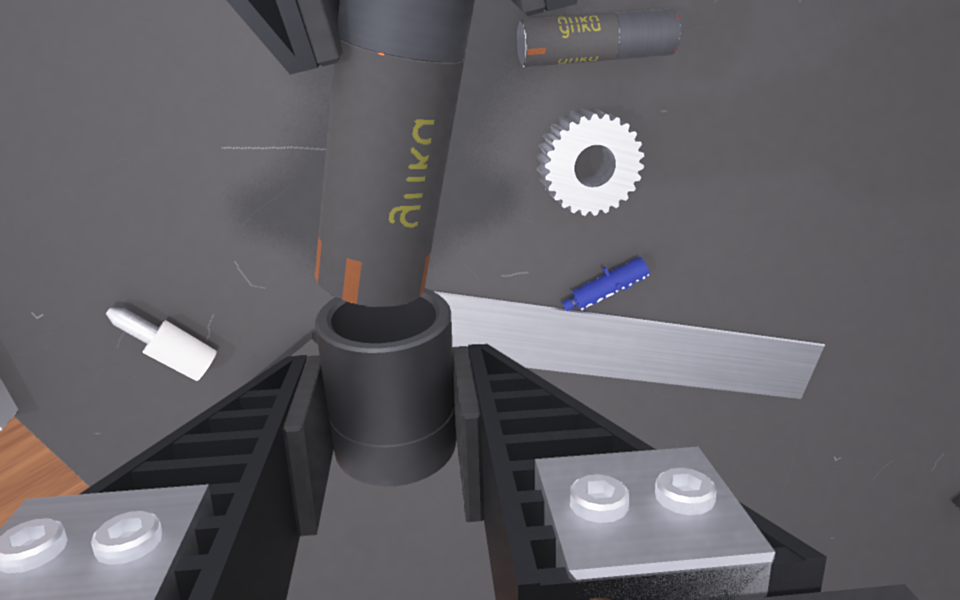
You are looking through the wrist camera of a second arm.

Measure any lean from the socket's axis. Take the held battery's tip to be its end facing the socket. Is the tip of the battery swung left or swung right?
It's swung left.
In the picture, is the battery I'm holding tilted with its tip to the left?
Yes
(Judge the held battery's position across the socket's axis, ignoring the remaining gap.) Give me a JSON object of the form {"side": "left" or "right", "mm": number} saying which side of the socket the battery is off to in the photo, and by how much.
{"side": "left", "mm": 1.3}
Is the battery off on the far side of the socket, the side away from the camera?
No
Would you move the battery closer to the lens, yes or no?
No
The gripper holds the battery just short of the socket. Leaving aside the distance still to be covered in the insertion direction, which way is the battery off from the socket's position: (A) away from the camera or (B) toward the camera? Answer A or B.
B
